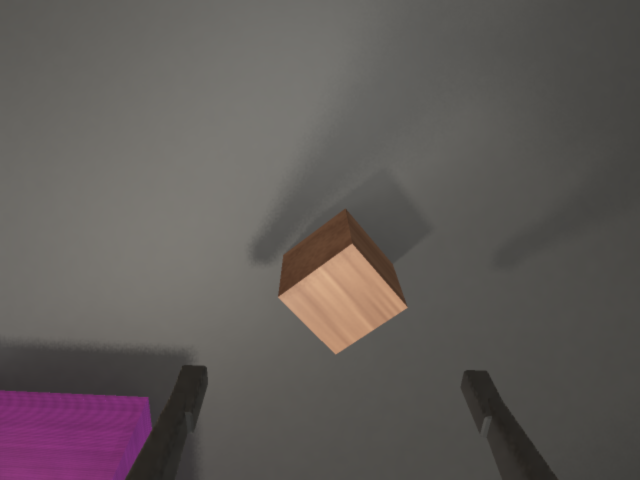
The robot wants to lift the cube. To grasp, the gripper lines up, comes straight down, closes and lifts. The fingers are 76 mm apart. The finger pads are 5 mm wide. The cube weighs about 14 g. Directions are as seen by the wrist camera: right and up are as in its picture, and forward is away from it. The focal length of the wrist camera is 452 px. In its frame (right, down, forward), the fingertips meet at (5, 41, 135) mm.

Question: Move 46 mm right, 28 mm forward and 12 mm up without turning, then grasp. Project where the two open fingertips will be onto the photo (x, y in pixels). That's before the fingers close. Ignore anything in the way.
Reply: (355, 318) and (563, 323)

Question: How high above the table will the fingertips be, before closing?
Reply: 12 mm

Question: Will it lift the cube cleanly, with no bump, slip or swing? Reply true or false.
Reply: false

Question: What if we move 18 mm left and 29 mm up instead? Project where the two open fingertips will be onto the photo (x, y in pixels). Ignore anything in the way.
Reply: (146, 276) and (401, 282)

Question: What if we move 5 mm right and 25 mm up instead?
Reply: (226, 291) and (479, 297)

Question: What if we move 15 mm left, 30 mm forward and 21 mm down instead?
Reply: (186, 408) and (394, 411)

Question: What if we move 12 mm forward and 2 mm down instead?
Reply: (217, 369) and (449, 373)
